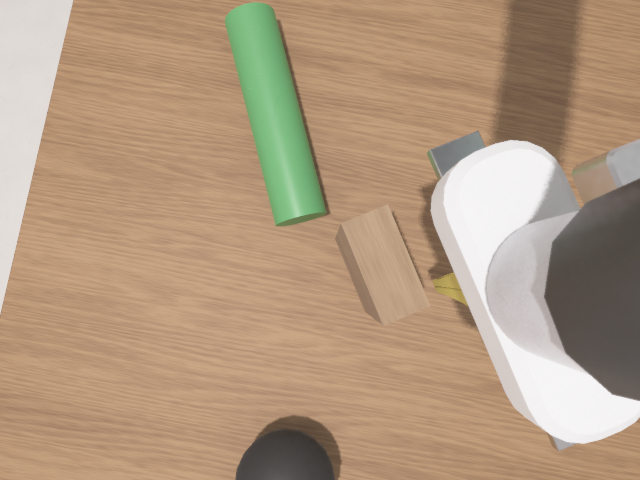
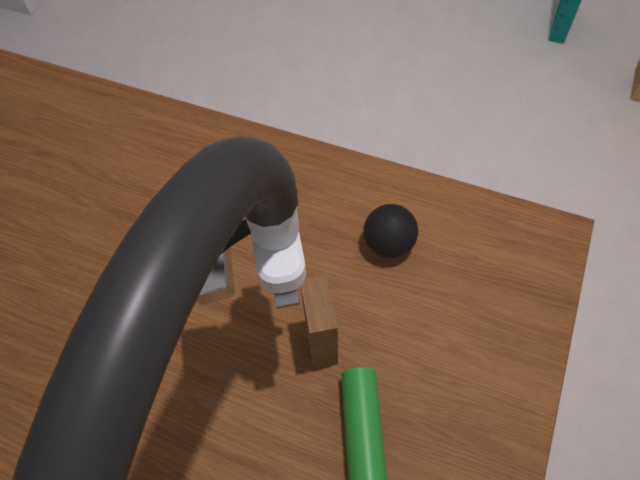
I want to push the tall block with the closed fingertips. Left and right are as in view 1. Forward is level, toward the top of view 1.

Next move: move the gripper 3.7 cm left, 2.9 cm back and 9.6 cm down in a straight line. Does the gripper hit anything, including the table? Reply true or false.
true
